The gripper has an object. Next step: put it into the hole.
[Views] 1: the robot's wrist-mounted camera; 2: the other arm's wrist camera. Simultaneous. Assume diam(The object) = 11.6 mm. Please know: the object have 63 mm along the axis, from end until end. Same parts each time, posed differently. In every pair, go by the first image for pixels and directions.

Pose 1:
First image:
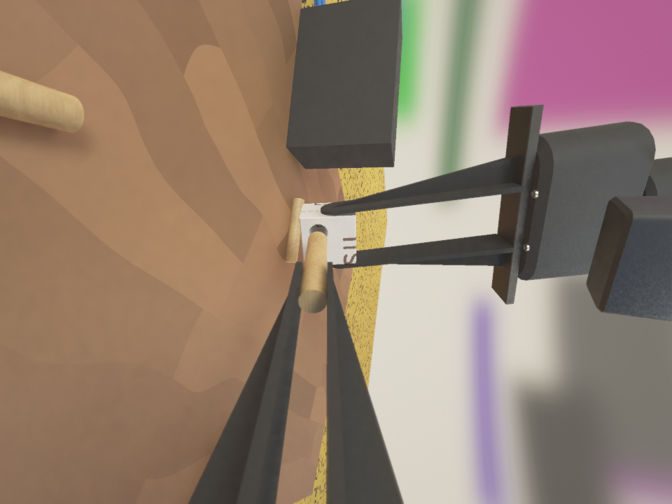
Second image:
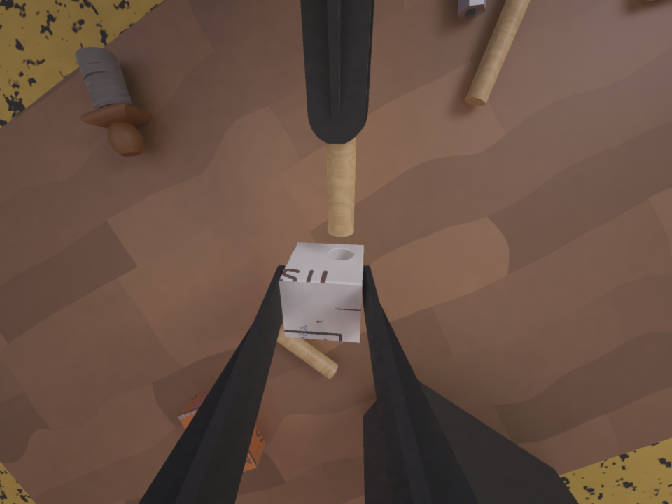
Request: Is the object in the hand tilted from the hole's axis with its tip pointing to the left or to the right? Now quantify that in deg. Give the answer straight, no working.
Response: 0.0 degrees
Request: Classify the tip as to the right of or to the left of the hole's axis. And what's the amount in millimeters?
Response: 0 mm
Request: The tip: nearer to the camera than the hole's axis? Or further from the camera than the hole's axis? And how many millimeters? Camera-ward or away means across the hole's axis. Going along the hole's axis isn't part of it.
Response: 0 mm
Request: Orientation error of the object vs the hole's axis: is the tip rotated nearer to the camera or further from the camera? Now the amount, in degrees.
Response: 0.0 degrees

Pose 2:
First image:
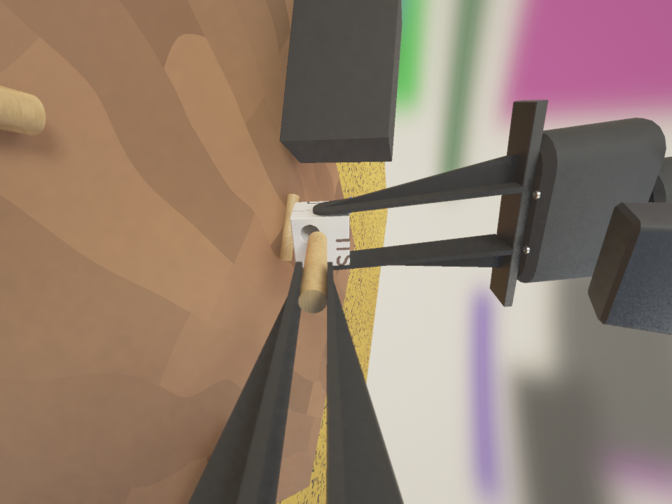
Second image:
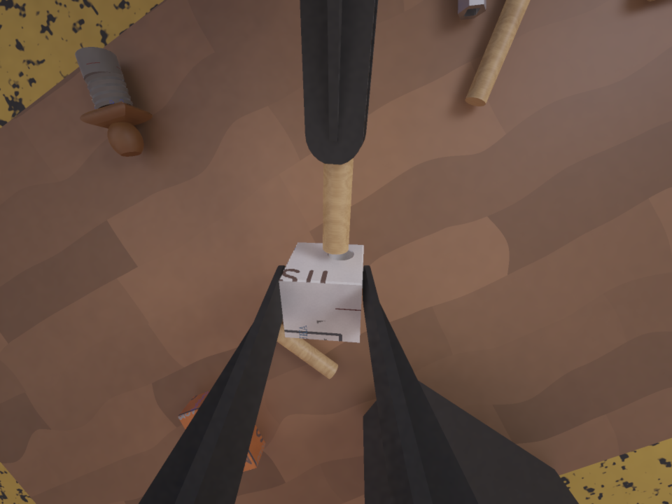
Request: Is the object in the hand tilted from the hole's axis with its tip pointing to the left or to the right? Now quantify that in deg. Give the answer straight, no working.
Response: right, 0.1 degrees
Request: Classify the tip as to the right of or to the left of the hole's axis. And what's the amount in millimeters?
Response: right, 5 mm
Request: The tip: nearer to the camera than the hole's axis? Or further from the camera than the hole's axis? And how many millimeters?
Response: further, 1 mm
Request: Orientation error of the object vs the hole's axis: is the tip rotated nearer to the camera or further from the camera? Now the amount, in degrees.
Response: further, 2.0 degrees

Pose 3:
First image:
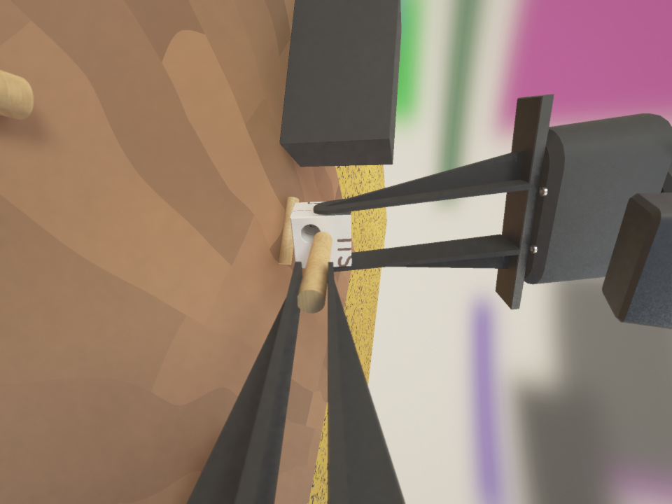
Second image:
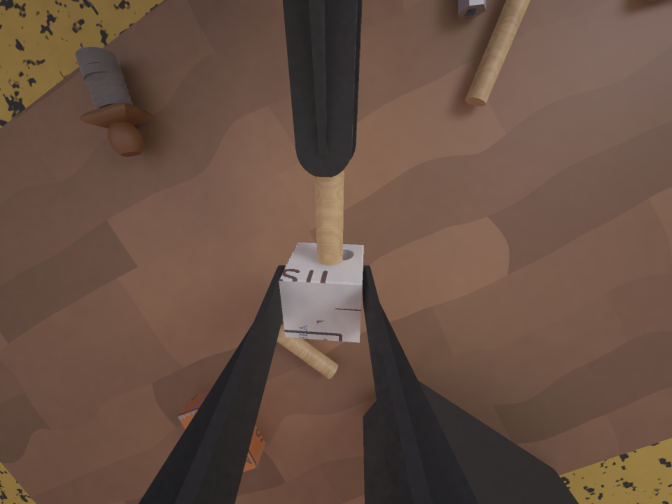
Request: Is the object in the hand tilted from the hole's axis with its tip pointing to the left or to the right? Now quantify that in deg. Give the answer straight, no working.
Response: right, 3.6 degrees
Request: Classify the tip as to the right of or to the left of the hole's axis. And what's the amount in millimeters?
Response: right, 8 mm
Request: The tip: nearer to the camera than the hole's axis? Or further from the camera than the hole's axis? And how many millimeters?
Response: further, 3 mm
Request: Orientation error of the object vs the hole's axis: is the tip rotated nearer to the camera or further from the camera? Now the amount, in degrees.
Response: nearer, 0.4 degrees

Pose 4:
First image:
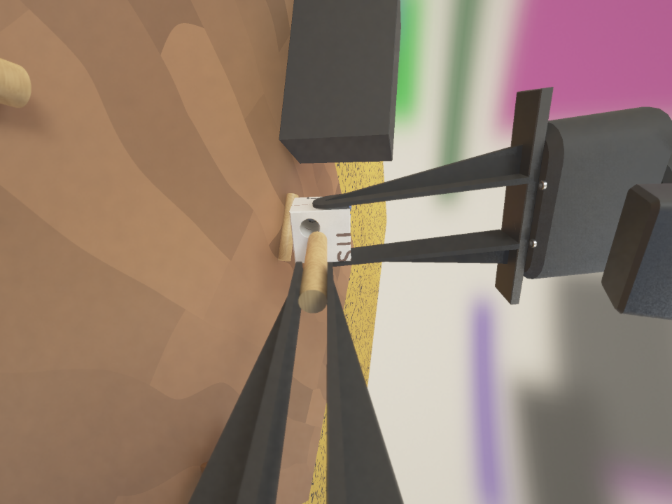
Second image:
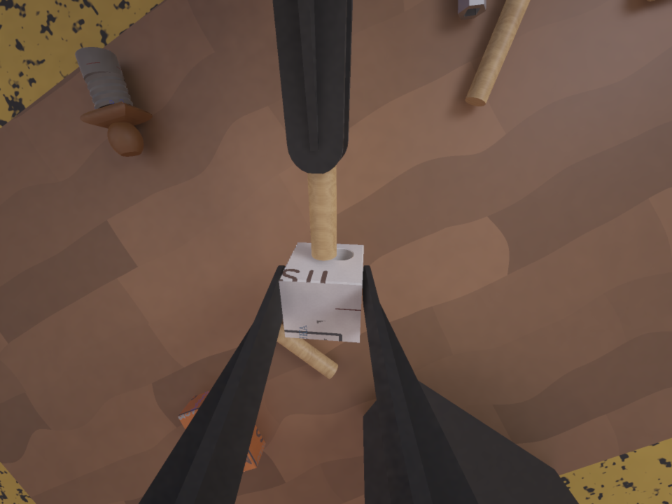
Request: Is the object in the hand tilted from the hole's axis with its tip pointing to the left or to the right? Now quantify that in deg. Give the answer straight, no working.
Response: 0.0 degrees
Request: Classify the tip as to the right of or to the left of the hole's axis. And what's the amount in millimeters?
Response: right, 5 mm
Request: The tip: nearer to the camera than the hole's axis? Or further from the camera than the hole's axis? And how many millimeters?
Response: further, 6 mm
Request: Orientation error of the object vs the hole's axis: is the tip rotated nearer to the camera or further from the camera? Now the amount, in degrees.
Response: 0.0 degrees
